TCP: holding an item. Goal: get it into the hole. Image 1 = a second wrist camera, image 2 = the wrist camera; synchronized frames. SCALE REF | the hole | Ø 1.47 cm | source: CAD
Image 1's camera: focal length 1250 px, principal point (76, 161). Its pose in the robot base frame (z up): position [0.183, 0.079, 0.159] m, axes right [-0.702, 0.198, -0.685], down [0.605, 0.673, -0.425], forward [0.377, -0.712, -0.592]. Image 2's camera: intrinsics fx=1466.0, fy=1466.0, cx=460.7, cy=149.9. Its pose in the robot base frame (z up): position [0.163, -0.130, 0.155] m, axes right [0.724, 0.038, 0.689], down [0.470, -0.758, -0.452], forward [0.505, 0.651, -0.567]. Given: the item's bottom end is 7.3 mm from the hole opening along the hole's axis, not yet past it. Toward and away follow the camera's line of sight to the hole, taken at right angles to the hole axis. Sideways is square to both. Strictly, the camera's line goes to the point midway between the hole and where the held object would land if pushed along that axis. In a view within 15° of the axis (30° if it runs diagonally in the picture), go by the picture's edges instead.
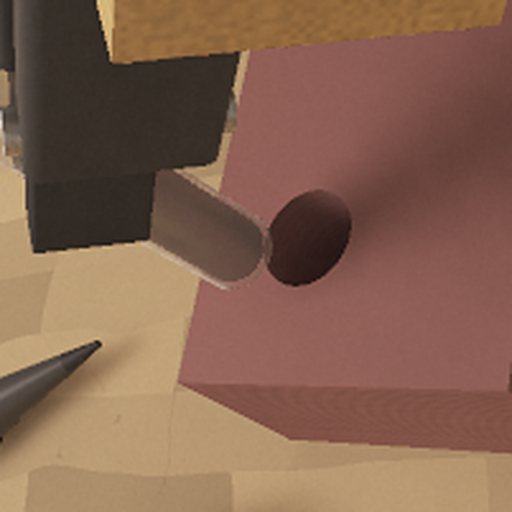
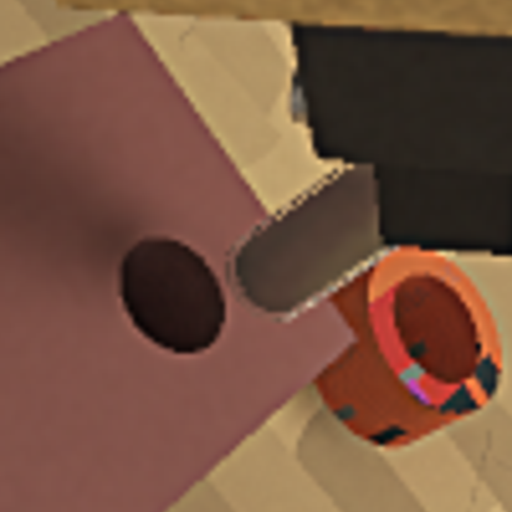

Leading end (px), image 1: (242, 254)
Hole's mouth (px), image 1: (306, 237)
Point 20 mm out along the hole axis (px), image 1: (218, 177)
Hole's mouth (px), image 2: (173, 294)
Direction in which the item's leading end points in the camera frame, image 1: [0.68, 0.40, 0.61]
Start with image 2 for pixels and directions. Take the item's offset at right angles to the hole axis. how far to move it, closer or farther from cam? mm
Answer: closer, 5.5 mm
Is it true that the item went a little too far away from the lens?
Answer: Yes
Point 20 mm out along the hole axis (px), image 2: (280, 221)
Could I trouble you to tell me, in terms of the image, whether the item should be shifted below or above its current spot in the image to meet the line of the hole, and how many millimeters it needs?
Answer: Above, 4.4 mm
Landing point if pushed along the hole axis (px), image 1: (273, 274)
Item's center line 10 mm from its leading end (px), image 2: (315, 243)
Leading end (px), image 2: (260, 281)
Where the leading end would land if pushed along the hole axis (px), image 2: (222, 306)
